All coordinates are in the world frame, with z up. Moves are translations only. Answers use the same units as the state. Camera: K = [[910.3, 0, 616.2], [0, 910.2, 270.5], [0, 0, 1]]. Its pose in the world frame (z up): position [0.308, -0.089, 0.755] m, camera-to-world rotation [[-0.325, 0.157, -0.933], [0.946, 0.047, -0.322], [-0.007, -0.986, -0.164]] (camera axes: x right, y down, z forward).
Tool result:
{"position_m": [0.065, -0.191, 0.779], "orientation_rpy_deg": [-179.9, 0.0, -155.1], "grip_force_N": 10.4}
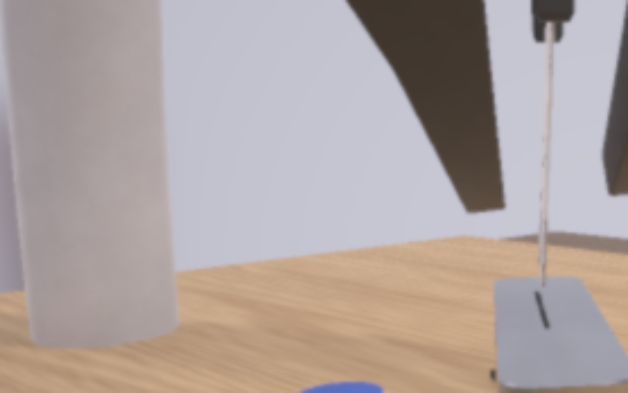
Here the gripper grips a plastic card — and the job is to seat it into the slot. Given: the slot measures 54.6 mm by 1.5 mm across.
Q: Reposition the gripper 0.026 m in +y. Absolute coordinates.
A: [0.065, -0.165, 0.779]
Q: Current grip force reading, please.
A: 10.4 N
